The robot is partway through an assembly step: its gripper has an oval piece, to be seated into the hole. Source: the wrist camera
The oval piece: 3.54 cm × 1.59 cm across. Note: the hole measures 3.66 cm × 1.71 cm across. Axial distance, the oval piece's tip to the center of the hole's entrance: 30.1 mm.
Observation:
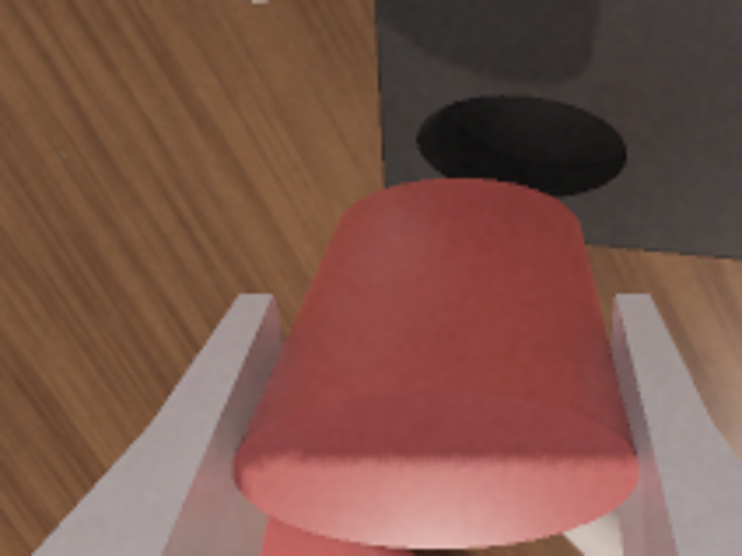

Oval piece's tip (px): (458, 232)
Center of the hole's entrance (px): (519, 147)
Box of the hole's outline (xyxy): [418, 95, 625, 198]
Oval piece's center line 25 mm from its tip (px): (452, 295)
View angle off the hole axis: 21 degrees
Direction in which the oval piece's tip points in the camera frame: [0.00, -0.45, 0.89]
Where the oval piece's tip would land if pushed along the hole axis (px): (516, 178)
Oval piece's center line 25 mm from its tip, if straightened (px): (393, 293)

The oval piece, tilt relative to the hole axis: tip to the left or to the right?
Left

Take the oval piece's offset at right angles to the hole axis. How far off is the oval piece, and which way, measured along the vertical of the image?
5 mm toward the bottom

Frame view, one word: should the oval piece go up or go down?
up
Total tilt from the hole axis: 17 degrees
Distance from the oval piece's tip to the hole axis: 5 mm
